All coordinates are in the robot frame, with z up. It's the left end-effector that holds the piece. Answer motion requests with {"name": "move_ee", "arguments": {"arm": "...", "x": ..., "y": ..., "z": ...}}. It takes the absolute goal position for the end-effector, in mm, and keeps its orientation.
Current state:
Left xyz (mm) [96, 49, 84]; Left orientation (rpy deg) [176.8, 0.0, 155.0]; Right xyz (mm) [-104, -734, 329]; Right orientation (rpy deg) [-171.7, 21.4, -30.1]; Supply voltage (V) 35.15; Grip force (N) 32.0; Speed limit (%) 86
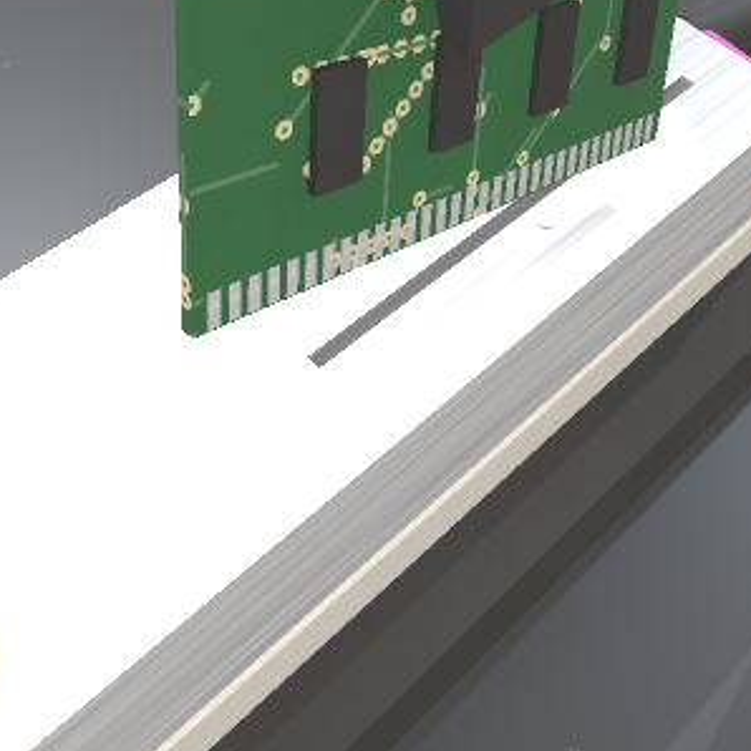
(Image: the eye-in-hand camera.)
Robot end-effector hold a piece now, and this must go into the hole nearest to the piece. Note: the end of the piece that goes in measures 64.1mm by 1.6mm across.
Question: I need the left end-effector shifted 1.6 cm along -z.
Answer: {"name": "move_ee", "arguments": {"arm": "left", "x": 96, "y": 49, "z": 68}}

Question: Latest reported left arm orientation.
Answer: [176.8, 0.0, 155.0]
